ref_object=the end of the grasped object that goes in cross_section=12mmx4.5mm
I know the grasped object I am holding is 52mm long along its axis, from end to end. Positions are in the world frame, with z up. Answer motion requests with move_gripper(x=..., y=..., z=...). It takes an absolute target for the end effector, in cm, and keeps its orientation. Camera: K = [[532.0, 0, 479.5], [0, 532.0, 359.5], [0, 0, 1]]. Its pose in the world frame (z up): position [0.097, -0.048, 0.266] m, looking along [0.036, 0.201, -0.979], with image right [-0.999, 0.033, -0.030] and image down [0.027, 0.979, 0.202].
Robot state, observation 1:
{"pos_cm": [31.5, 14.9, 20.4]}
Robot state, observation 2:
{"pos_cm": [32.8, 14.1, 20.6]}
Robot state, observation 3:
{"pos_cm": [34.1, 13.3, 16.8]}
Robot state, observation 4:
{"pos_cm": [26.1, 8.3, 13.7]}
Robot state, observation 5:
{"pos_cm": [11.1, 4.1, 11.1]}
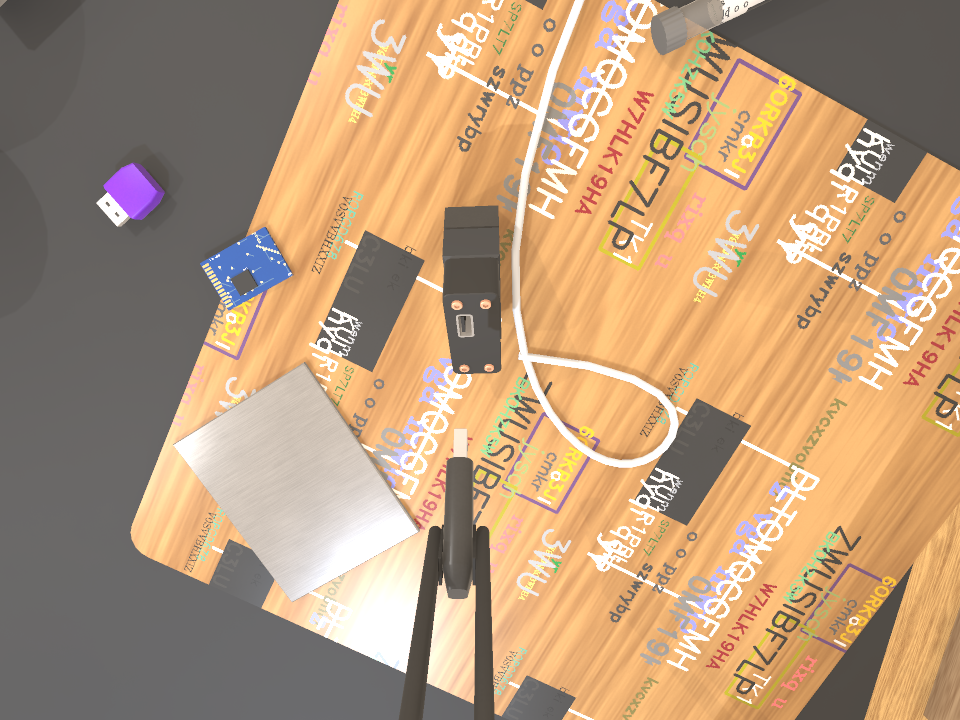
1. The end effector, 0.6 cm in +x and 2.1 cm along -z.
move_gripper(x=11.7, y=4.1, z=9.0)

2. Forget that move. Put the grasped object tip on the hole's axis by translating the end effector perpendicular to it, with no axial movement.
move_gripper(x=11.0, y=4.1, z=11.1)
